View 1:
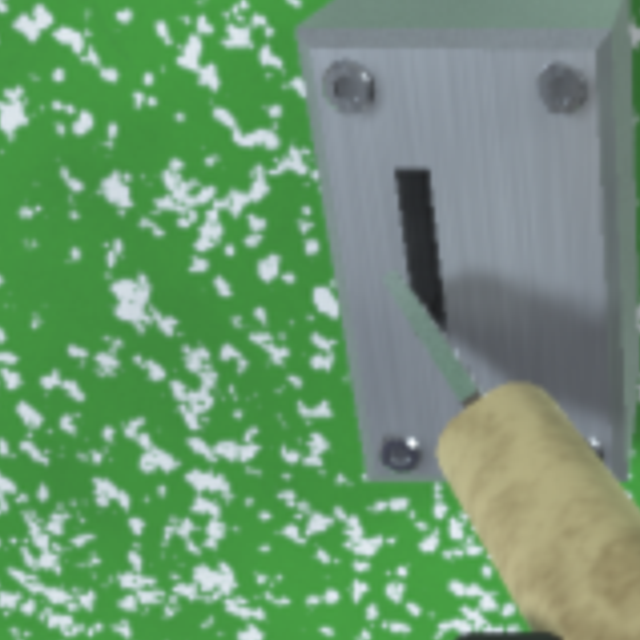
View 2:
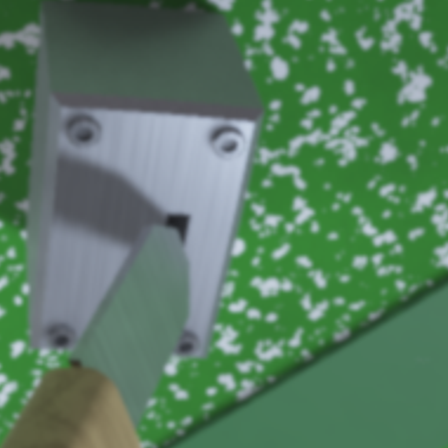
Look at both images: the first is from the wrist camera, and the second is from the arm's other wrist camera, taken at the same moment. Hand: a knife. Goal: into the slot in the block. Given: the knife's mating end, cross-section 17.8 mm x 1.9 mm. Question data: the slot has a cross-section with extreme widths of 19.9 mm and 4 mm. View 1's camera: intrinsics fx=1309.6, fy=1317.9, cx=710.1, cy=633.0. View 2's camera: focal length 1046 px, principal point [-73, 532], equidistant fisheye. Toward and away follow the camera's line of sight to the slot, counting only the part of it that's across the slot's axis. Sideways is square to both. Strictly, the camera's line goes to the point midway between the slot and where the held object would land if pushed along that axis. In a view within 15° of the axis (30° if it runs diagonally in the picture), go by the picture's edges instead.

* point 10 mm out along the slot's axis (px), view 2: [177, 296]
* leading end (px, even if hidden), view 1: [419, 313]
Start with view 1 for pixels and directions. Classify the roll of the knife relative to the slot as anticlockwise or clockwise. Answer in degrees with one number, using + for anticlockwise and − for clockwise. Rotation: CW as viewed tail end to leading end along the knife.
28.3
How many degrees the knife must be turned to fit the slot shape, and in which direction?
28.3° clockwise
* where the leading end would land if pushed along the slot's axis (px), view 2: [178, 234]
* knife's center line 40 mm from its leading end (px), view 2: [102, 397]
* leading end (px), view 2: [180, 246]
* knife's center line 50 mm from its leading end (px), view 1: [545, 502]
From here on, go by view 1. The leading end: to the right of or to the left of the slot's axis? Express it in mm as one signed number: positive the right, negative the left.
3
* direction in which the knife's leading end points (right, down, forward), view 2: [0.44, -0.72, 0.54]
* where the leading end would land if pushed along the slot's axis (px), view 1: [424, 302]
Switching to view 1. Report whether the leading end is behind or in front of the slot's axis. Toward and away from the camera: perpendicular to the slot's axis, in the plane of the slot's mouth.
behind
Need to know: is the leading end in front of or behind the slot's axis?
behind
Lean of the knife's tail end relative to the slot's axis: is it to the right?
yes
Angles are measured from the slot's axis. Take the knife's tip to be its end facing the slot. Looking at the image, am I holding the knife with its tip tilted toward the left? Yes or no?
Yes
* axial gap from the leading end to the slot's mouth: 3 mm
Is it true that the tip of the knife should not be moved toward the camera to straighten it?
No
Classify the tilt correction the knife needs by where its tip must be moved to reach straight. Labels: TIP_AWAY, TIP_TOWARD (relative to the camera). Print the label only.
TIP_TOWARD
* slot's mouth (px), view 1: [422, 256]
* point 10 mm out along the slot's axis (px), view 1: [406, 286]
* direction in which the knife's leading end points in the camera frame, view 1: [-0.39, -0.52, 0.76]
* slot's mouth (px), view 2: [170, 260]
